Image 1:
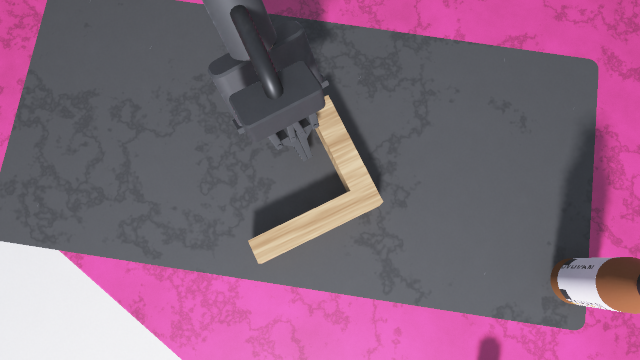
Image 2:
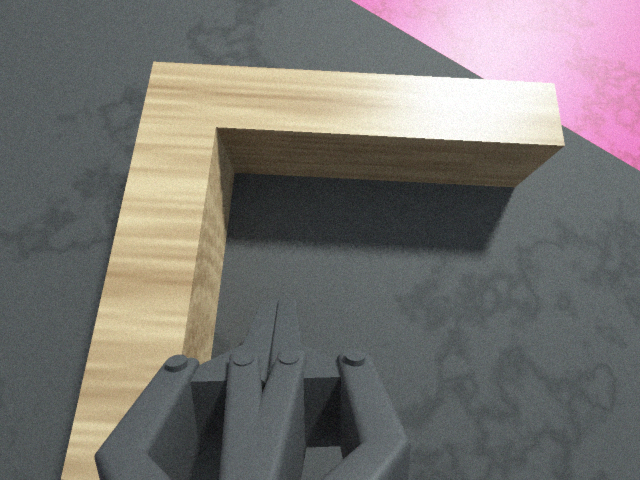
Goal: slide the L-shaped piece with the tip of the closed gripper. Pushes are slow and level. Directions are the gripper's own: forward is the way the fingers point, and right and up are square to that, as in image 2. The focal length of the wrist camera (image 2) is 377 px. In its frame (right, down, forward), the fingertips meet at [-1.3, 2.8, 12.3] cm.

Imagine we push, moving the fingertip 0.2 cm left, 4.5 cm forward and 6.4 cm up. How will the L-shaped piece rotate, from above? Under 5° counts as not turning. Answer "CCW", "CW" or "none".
none

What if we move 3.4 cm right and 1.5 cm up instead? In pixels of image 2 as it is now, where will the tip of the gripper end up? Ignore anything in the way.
[385, 281]
